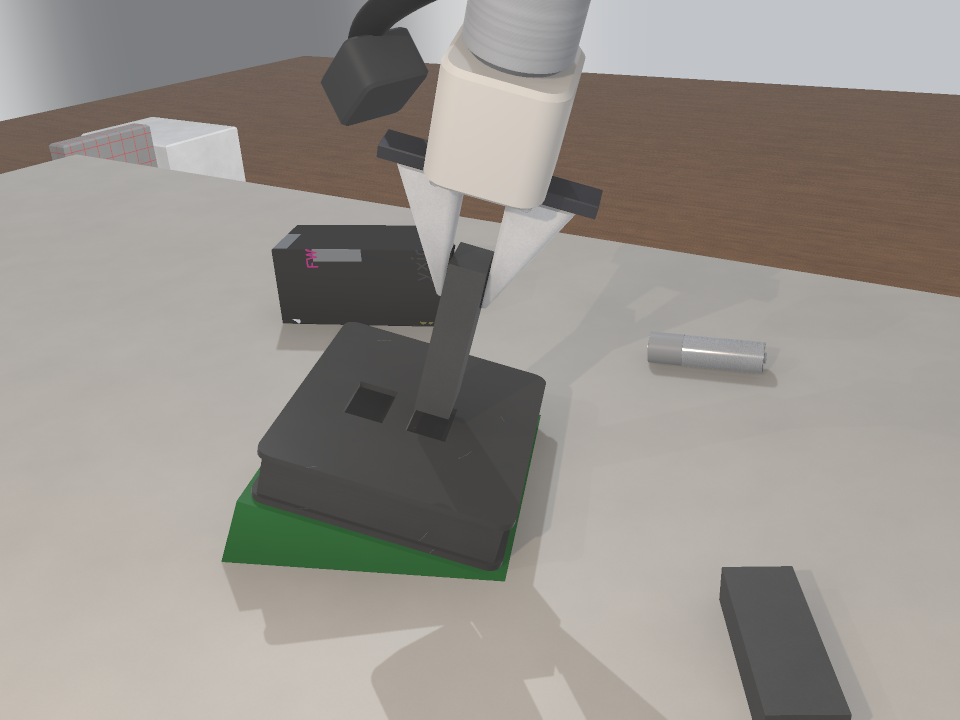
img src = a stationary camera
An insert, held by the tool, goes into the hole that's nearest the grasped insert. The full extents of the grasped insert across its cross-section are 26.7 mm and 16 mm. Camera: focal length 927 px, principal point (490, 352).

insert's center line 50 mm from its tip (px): (461, 303)
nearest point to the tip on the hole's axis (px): (436, 403)
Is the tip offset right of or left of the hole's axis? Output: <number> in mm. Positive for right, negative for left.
0
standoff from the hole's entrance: 9 mm
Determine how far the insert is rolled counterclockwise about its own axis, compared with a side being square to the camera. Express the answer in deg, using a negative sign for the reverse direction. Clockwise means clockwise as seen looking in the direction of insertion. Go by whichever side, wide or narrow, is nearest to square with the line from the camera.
-5
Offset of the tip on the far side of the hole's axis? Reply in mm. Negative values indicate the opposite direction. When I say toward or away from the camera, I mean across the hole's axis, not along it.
4
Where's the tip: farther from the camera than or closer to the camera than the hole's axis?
farther
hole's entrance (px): (432, 419)
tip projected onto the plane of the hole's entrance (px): (433, 415)
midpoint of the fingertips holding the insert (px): (462, 298)
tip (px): (437, 399)
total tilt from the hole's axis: 0°
